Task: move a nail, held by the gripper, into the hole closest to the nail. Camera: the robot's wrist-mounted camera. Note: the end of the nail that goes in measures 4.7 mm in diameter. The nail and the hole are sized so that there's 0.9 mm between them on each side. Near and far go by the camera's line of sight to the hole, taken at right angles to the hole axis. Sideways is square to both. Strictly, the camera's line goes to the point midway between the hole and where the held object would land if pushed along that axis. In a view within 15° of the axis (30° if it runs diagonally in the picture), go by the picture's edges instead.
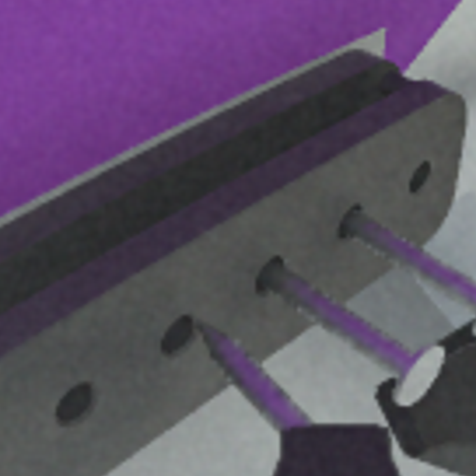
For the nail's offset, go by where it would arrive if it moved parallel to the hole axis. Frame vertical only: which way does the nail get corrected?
Toward the bottom
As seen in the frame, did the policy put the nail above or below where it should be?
Above
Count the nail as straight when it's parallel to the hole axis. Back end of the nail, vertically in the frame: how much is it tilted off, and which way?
9°, down
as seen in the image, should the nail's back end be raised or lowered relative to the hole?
it should be raised.
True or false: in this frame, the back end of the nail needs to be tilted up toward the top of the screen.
True
